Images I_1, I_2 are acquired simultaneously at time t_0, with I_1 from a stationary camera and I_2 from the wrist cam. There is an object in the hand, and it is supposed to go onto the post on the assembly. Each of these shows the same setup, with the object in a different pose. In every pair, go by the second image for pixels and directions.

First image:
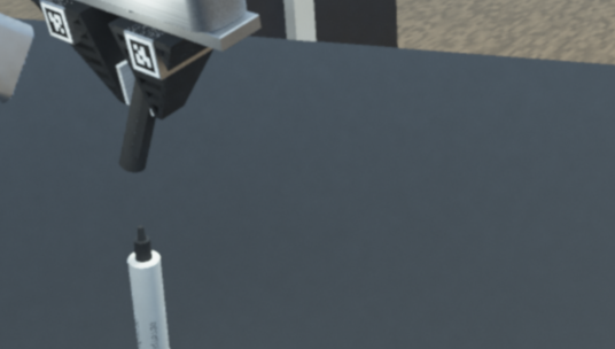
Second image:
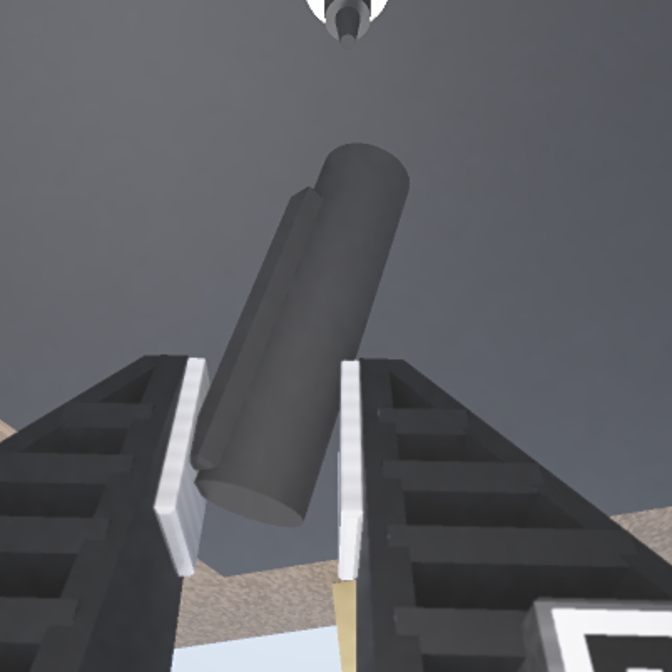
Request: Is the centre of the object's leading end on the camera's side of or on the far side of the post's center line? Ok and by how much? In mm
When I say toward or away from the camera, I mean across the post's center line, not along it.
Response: 1 mm to the far side
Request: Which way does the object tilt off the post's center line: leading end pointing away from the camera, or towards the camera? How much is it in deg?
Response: 5.4° towards
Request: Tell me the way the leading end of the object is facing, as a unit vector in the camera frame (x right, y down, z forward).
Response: [0.29, -0.85, 0.44]

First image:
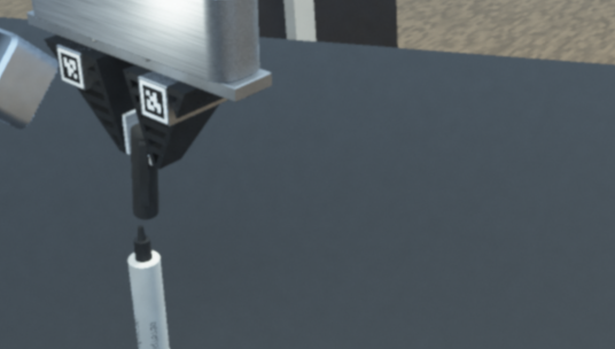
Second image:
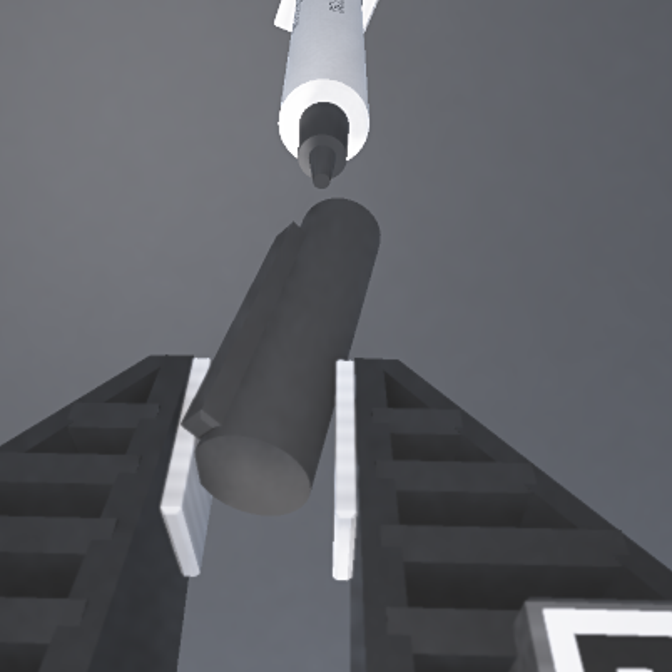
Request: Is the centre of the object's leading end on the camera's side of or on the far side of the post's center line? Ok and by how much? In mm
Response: 6 mm to the far side
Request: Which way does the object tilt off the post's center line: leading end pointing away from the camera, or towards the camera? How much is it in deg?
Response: 3.8° away
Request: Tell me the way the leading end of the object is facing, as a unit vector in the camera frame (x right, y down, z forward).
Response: [0.22, -0.66, 0.72]

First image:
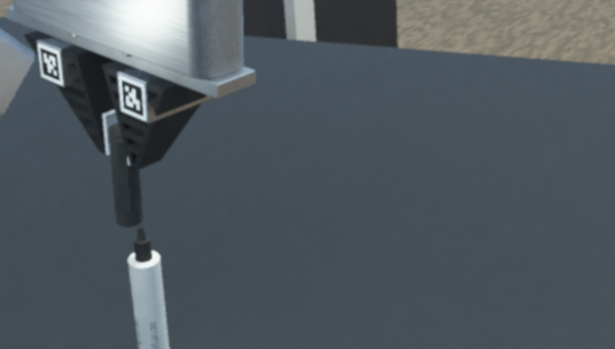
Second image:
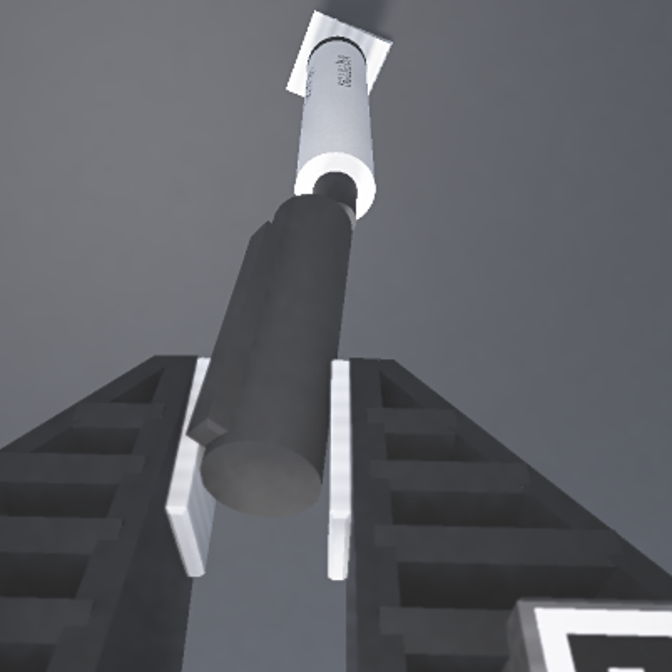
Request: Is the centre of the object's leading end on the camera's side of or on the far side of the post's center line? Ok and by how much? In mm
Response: 8 mm to the camera's side
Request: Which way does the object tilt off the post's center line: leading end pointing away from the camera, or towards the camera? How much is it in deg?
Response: 0.7° away
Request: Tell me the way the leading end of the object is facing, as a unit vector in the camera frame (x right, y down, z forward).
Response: [0.11, -0.68, 0.73]

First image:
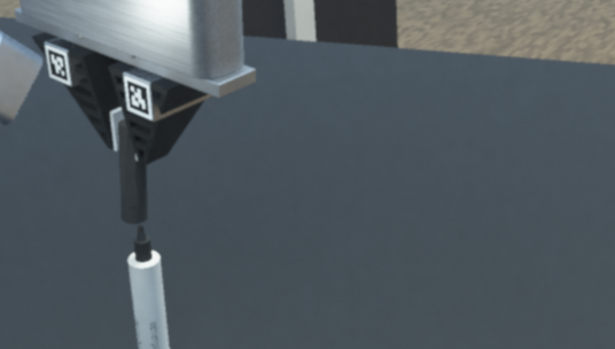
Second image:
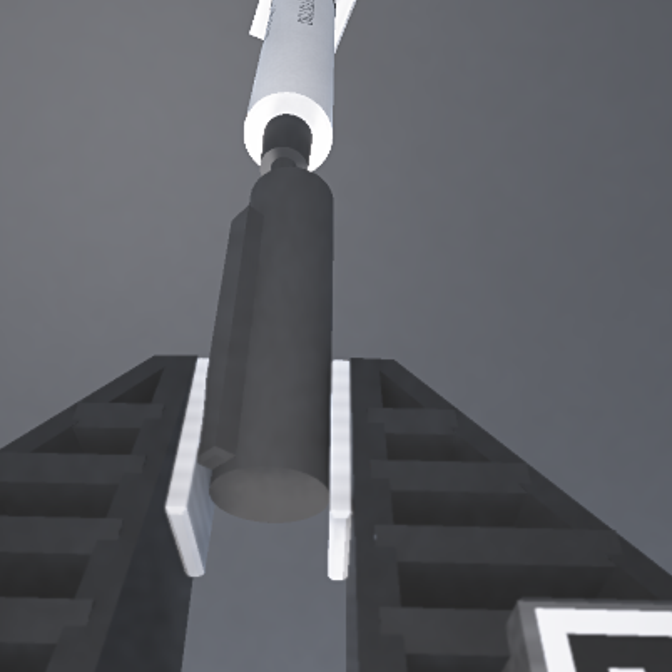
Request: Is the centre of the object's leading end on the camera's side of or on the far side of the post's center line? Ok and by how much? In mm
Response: 2 mm to the camera's side
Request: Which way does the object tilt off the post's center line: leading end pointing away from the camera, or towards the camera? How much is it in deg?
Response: 5.5° towards
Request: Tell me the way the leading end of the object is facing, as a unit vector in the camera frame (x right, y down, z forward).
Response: [0.03, -0.78, 0.62]

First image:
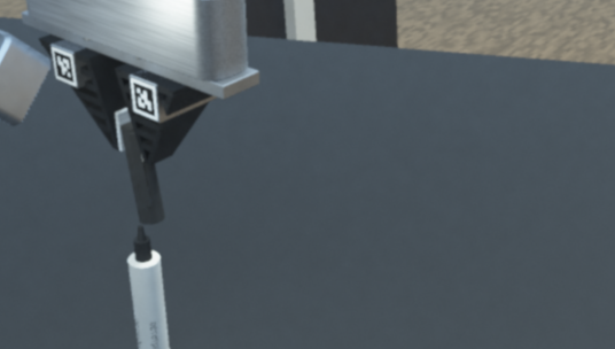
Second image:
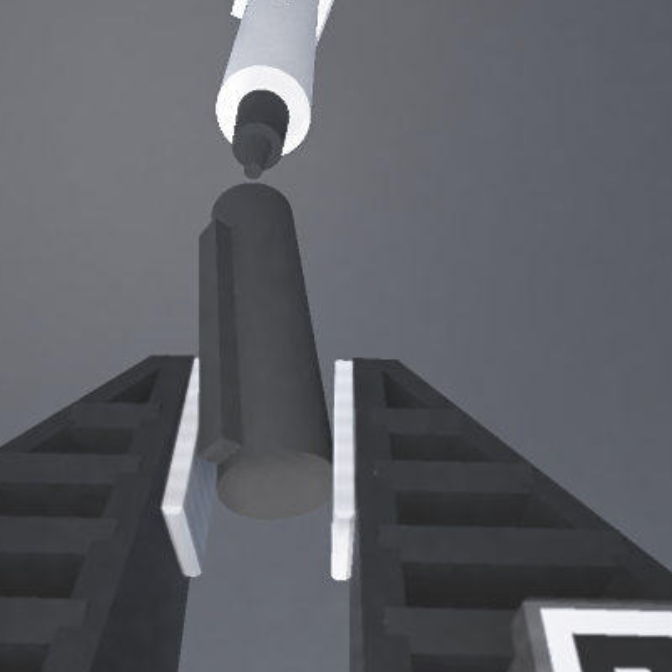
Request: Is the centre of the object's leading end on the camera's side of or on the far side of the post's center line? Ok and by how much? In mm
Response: 7 mm to the far side
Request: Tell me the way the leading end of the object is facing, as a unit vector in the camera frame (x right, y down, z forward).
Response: [-0.12, -0.72, 0.68]
